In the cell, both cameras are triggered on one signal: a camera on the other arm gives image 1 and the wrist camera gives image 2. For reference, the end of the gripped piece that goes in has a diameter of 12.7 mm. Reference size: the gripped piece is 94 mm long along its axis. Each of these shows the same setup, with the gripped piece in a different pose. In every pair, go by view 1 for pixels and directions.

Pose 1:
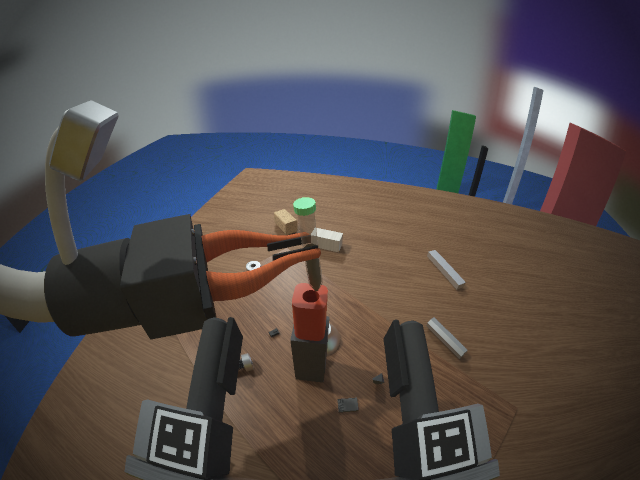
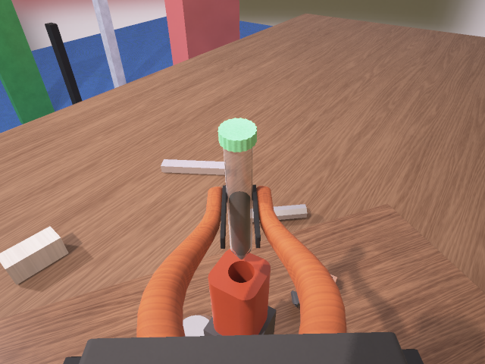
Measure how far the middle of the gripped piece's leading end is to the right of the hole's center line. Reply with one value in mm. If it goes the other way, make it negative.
5.5
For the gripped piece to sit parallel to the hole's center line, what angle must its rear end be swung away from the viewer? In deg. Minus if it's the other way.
2
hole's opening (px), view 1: (310, 296)

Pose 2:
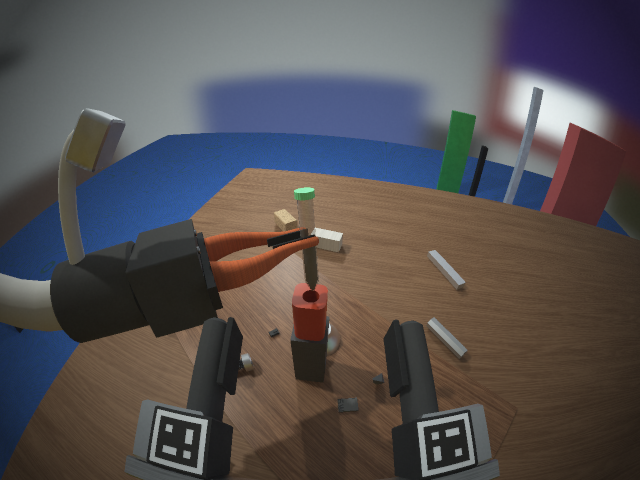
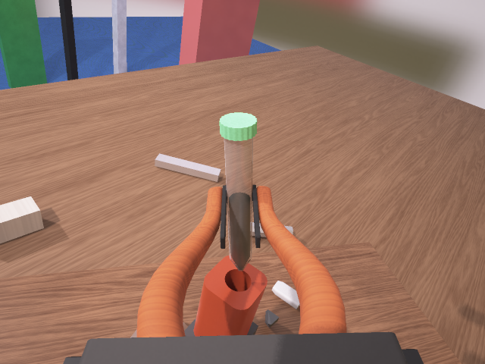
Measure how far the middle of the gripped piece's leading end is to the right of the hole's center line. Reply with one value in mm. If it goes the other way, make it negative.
1.9
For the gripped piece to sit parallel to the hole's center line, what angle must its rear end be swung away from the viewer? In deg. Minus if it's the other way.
-11
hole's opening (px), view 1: (310, 296)

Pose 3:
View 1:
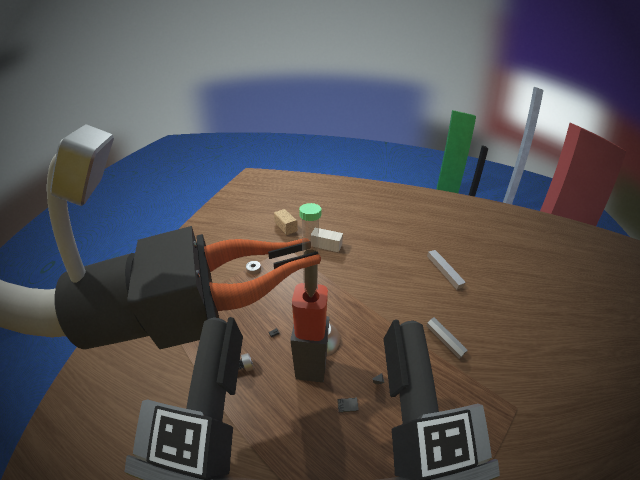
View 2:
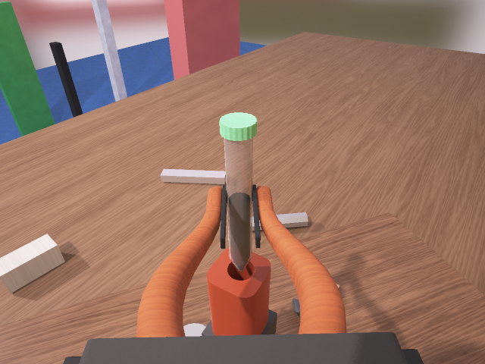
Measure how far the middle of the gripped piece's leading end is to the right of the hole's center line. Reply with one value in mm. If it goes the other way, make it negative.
0.0
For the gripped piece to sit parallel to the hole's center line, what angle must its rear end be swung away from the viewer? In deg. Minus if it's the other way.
0
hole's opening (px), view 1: (310, 296)

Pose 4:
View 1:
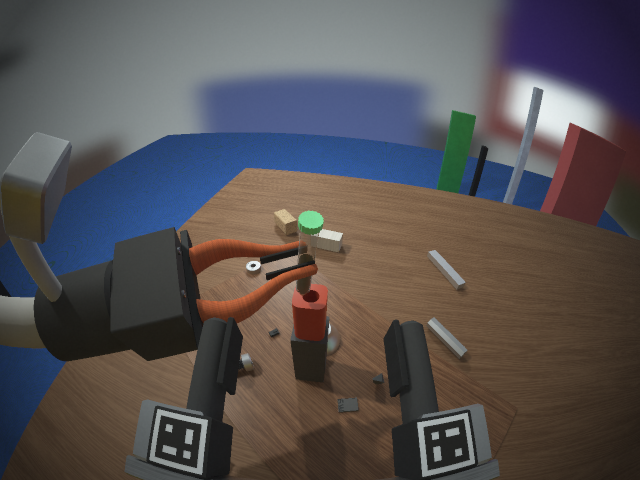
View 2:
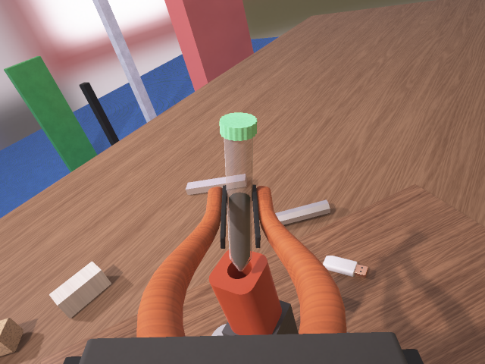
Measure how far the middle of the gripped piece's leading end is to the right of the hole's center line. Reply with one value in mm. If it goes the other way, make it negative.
-7.8
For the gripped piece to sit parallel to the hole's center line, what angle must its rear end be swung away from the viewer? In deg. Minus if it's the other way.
12
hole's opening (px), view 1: (310, 296)

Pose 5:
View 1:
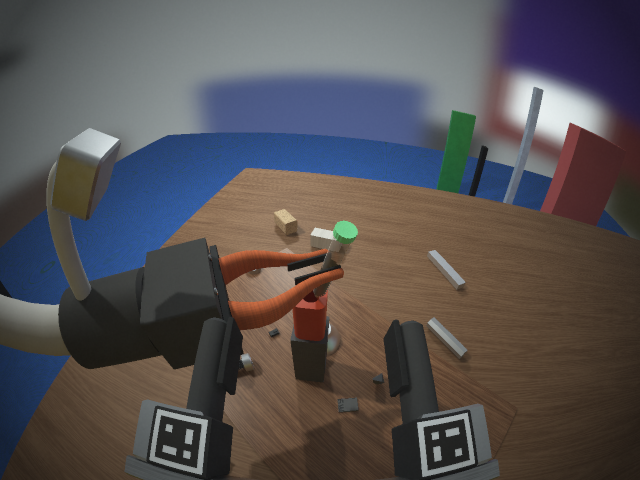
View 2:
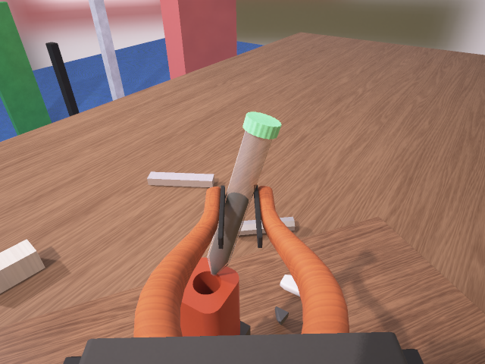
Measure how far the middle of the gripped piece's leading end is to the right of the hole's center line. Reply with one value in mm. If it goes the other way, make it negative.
5.6
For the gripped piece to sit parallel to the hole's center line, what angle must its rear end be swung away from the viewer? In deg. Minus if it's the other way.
13
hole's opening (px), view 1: (310, 296)
